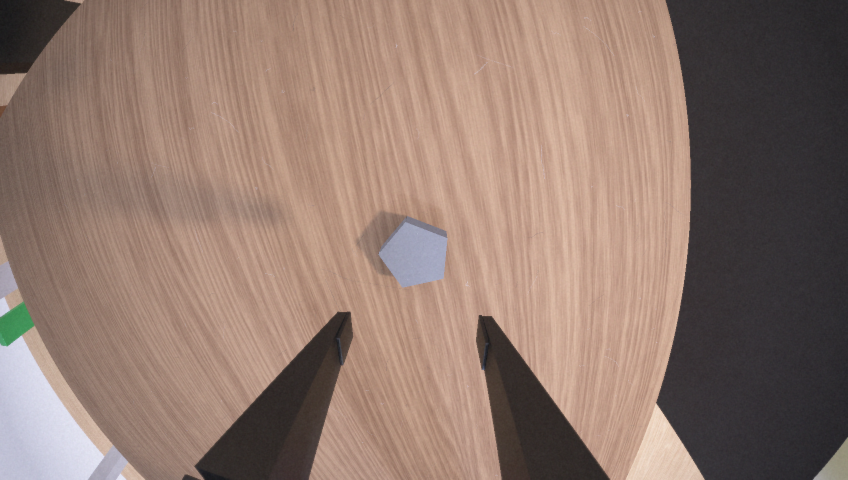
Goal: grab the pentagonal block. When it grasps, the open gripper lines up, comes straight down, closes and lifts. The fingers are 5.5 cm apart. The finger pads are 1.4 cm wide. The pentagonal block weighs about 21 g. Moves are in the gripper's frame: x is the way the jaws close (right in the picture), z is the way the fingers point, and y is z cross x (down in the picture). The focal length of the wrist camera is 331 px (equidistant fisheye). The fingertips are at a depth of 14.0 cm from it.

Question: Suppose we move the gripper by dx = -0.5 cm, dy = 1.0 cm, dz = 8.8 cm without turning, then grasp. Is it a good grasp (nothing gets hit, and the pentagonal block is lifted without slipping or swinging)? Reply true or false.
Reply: true

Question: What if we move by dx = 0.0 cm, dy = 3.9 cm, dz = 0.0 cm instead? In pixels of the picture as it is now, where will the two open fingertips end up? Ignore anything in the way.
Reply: (359, 387) and (469, 391)

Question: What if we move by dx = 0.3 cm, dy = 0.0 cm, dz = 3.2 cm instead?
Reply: (370, 290) and (475, 293)
